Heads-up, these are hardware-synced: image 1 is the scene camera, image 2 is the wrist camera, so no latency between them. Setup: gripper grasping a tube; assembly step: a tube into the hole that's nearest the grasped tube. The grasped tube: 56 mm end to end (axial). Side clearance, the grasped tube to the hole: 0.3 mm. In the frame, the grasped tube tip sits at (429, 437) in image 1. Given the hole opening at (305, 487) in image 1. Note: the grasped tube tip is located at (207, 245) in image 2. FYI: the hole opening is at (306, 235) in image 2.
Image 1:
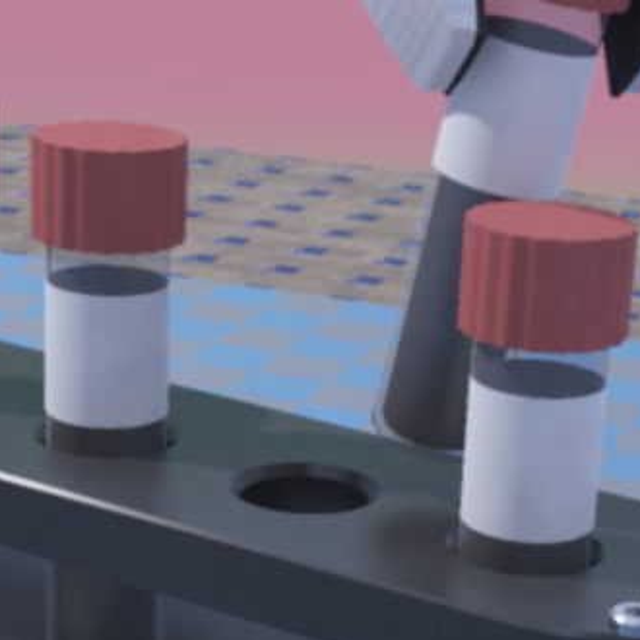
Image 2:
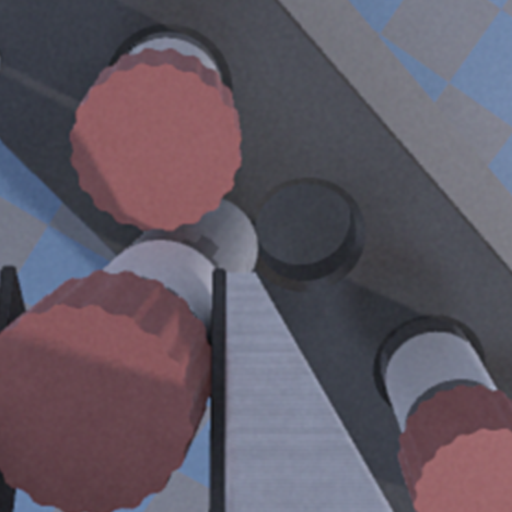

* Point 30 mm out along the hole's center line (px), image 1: (318, 186)
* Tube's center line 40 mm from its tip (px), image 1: (531, 45)
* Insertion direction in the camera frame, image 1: [-0.06, 0.93, 0.36]
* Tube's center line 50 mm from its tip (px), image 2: (102, 385)
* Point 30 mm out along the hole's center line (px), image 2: (332, 330)
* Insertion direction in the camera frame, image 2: [-0.07, -0.33, 0.94]
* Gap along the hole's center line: 0.5 cm
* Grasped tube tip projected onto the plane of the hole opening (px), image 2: (207, 233)
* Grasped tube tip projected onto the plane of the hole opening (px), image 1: (426, 484)
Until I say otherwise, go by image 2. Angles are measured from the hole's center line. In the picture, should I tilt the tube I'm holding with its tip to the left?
Yes
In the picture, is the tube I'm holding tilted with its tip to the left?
No
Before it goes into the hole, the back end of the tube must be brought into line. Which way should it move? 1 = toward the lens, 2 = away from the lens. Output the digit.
2
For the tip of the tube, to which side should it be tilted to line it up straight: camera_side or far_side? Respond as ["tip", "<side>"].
["tip", "camera_side"]
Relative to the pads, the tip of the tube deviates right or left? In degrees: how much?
Right, 8.7 degrees
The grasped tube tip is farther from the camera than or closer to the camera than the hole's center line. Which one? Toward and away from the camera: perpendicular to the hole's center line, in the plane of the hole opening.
Closer
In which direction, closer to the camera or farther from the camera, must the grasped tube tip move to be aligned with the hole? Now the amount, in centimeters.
Farther, 0.2 cm
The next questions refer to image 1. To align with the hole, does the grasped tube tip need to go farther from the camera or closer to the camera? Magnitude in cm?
Closer, 0.3 cm
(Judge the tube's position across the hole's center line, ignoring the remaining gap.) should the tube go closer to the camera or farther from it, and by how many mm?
closer to the camera, 3 mm
